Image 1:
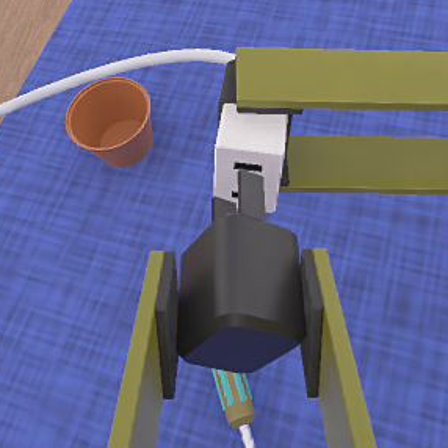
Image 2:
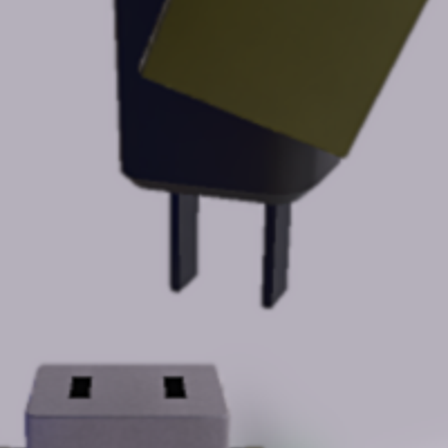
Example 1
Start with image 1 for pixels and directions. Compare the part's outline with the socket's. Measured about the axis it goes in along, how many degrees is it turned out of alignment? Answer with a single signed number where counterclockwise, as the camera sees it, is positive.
-28 degrees
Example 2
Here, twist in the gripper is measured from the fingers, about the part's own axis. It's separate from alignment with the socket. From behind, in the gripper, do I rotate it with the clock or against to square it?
against
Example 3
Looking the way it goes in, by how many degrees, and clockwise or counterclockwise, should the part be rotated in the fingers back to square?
It should be rotated 31° counterclockwise back to square.
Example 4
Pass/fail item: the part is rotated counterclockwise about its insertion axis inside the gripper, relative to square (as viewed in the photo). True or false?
False
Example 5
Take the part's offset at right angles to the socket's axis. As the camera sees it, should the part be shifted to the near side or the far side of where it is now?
the far side
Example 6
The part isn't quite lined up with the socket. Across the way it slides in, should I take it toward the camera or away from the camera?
away
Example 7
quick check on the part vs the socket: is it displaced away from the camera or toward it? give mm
toward the camera, 13.3 mm
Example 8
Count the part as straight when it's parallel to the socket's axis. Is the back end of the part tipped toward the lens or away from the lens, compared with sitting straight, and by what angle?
Away from the lens, 2°
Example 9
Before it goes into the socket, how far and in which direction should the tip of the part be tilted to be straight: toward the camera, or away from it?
2° away from the camera
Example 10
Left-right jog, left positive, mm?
-2.3 mm
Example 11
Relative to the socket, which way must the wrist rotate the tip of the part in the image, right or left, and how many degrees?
Right, 8 degrees
